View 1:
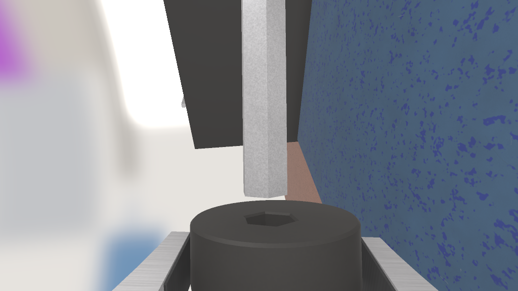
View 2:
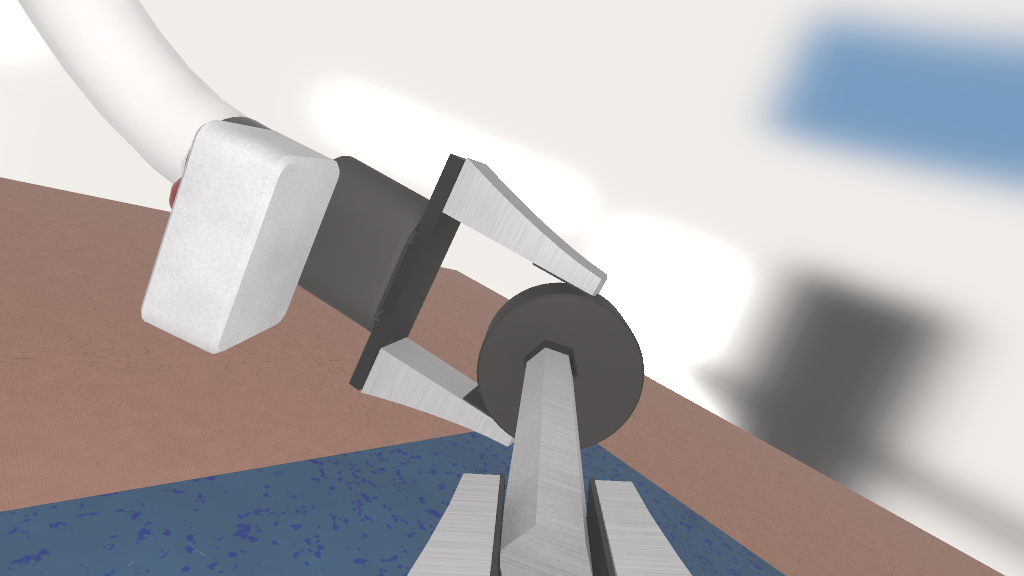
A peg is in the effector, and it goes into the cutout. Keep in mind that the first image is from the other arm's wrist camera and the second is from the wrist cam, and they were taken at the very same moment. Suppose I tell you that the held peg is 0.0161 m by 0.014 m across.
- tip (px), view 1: (264, 193)
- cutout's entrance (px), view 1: (270, 218)
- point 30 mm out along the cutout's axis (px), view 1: (268, 132)
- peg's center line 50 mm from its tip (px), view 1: (263, 47)
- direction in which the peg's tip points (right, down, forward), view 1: [0.01, 1.00, 0.01]
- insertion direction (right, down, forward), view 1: [0.02, 1.00, -0.03]
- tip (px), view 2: (549, 370)
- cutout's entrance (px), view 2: (550, 367)
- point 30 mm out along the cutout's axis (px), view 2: (553, 404)
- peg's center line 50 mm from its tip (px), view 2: (548, 447)
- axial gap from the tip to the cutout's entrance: 9 mm
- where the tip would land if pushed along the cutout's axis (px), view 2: (549, 361)
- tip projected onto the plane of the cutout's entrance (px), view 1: (265, 219)
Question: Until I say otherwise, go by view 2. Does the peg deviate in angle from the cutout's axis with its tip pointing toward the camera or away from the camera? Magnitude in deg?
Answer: away, 0.6°
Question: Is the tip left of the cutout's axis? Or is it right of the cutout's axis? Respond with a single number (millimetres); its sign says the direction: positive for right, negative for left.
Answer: 0
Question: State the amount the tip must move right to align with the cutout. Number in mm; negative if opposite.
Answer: 0
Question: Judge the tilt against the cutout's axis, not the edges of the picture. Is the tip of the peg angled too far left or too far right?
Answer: Too far right
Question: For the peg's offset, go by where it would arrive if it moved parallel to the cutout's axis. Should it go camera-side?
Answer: No.
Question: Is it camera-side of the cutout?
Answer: Yes.
